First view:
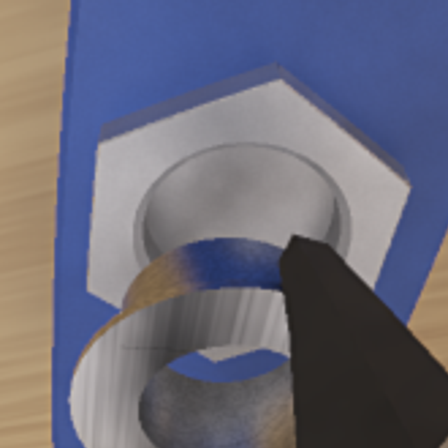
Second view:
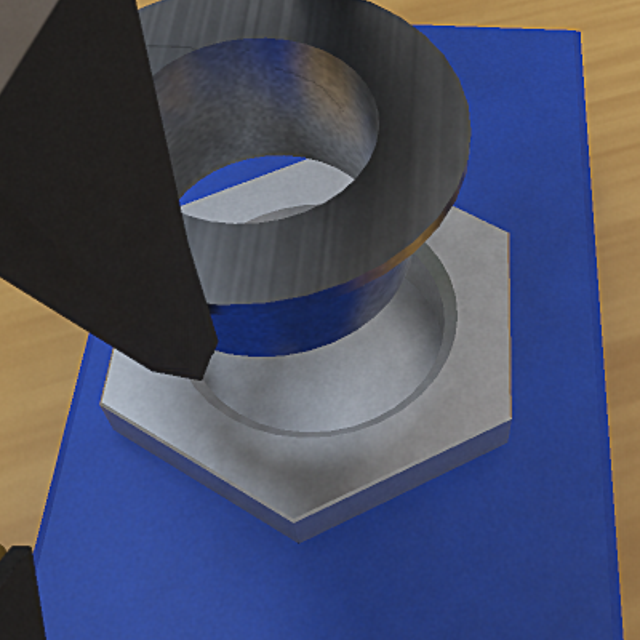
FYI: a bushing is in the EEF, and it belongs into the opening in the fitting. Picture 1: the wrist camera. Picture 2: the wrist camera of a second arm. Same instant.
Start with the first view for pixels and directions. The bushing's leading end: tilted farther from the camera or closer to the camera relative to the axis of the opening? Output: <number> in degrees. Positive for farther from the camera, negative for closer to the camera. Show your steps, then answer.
Leading end at (226, 324)
20 mm back along its center line: (231, 406)
If it were straight, that would be at (231, 406)
The difference has a component of 0.0 px farther from the camera
At about 4.04 px/mm, that's 0.0 / 4.04 = 0.0 mm
Its back end leans asin(0.0 / 20) = 0° that way
So: 0
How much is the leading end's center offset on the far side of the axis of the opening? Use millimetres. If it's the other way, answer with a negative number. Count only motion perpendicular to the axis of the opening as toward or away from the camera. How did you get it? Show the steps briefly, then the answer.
The first view: leading end at (226, 324), opening at (242, 239)
The second view: leading end at (272, 237), opening at (316, 312)
Let g be the gap along the axis, d the offset away from the first view's camera, and s the offset to the right in the first view
s ≈ -4.5 mm
In the first view it looks 15.1 mm out along the axis: 0.59 g + 0.81 d + 0.02 s = 15.1
In the second view it looks 11.0 mm out along the axis: 0.57 g - 0.82 d + 0.02 s = 11.0
Solving: g = 22.7 mm, d = 2.2 mm
So: 2.2
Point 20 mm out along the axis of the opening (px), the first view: (249, 304)
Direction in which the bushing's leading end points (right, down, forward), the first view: [-0.08, -0.69, 0.72]
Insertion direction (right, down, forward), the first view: [-0.08, -0.69, 0.72]
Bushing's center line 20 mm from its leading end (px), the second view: (253, 132)
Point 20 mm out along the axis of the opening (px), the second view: (304, 232)
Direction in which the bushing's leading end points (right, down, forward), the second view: [-0.02, 0.52, 0.85]
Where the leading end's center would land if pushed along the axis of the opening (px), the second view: (290, 328)
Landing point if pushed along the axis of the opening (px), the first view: (221, 250)
